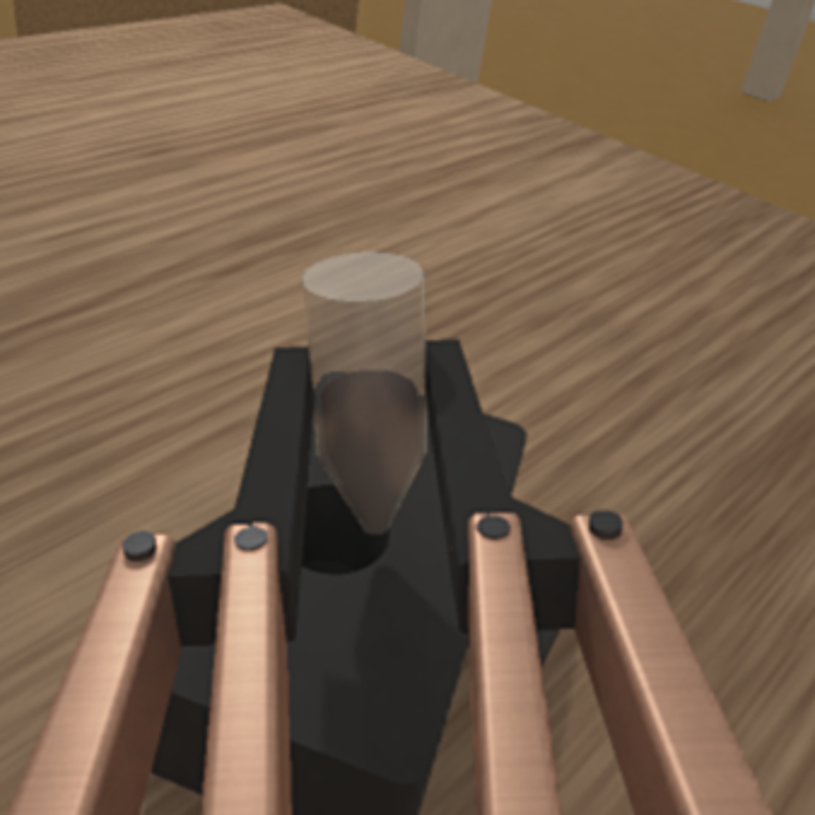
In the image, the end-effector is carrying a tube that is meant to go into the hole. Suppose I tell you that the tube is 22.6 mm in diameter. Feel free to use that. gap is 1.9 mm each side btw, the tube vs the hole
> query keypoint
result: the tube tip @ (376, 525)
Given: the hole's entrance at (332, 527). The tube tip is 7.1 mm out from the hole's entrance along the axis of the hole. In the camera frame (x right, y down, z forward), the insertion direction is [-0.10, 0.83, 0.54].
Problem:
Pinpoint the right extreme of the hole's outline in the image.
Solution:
(390, 535)
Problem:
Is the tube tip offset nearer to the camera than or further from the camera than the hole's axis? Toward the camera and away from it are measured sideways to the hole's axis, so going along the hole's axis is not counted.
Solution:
Nearer
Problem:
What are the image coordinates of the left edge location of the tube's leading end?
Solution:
(363, 525)
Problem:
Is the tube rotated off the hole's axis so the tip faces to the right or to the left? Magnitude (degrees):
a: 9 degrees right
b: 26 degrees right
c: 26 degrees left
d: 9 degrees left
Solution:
a
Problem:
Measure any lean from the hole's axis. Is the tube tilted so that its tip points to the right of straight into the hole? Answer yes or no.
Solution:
yes
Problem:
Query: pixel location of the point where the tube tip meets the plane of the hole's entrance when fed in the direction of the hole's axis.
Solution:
(372, 548)
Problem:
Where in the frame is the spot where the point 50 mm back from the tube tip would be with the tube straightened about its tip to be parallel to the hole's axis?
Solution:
(406, 335)
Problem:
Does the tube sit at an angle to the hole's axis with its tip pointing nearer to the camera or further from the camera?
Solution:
Nearer
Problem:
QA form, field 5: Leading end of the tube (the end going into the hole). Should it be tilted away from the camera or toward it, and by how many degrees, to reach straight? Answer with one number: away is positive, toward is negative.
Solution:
7°
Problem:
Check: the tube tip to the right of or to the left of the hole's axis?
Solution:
Right
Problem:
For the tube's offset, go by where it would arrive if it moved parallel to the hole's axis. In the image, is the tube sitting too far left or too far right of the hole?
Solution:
Right
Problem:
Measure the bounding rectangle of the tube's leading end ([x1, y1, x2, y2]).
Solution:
[363, 517, 389, 534]
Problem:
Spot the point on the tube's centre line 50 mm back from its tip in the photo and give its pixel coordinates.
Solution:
(365, 316)
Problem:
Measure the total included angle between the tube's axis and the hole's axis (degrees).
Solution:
11 degrees
